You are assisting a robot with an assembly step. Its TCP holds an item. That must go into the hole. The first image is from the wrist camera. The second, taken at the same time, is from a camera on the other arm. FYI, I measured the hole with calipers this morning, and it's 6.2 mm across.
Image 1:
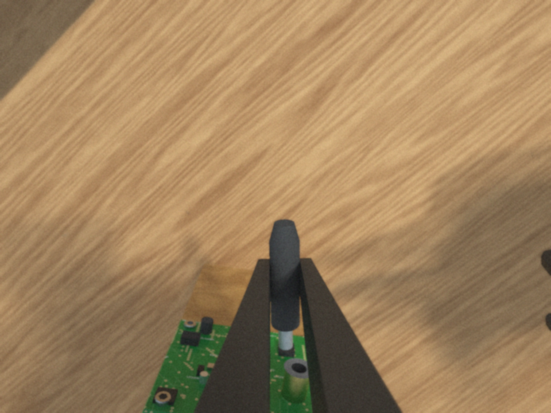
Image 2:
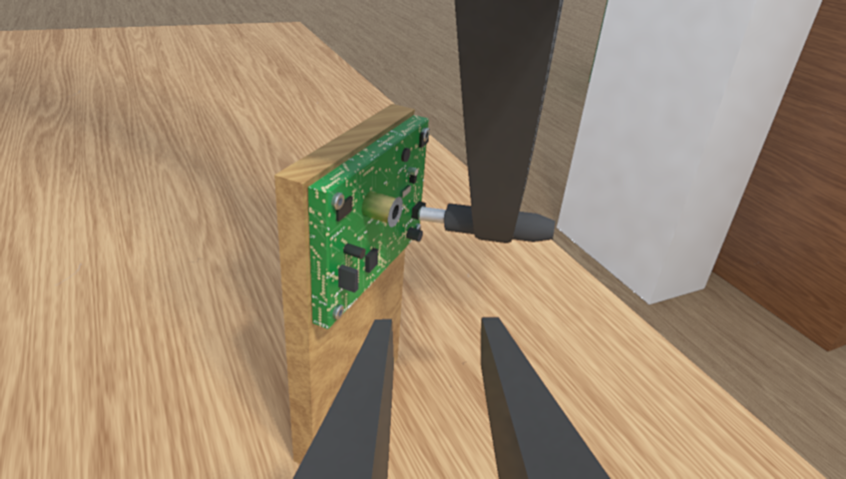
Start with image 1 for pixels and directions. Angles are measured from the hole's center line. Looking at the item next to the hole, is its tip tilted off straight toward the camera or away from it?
Its tip is tilted off away from the camera.
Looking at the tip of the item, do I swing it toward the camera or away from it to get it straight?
Toward
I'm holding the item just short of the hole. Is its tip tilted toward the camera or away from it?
Away from the camera.
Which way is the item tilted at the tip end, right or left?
Right
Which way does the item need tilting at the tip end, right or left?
Left
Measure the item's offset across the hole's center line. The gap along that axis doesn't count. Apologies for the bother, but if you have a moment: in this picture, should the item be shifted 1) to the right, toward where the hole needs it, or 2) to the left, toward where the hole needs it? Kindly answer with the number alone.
1
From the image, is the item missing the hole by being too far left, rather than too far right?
Yes
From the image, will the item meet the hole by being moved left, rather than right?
No
